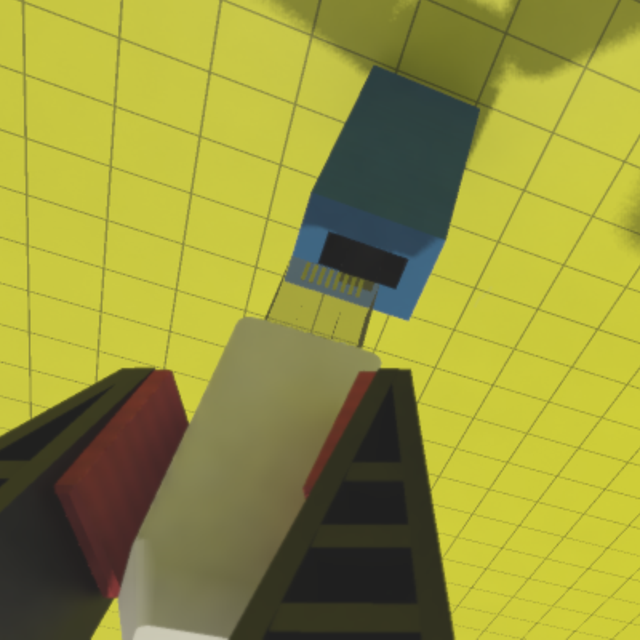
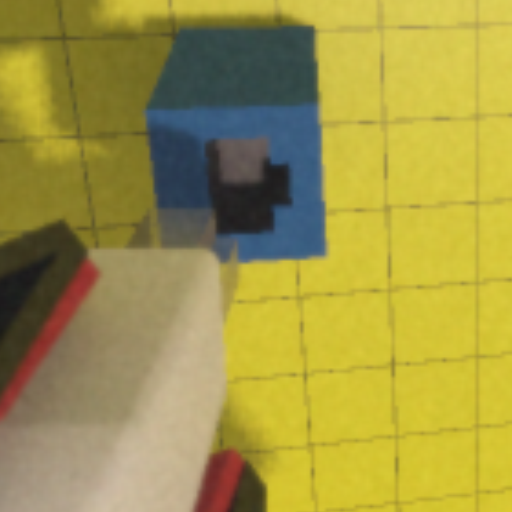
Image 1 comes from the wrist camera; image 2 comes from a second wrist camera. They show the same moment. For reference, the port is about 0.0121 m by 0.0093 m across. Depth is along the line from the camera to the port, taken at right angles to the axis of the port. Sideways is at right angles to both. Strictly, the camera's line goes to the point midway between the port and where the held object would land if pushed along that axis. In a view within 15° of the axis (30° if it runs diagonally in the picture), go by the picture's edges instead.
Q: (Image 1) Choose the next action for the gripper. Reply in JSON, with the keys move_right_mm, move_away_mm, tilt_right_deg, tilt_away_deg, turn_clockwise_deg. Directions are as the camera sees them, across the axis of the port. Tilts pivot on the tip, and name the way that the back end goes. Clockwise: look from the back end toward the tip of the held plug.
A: {"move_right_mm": 3.0, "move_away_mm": 5.2, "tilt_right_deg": -2, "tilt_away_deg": 5, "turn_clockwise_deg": -1}
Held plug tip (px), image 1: (329, 286)
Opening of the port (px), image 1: (363, 261)
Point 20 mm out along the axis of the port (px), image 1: (325, 362)
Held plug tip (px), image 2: (185, 258)
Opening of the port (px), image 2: (240, 187)
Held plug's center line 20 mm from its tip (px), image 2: (141, 354)
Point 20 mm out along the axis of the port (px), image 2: (230, 265)
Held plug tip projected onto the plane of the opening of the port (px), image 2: (195, 212)
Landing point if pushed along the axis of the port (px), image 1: (352, 230)
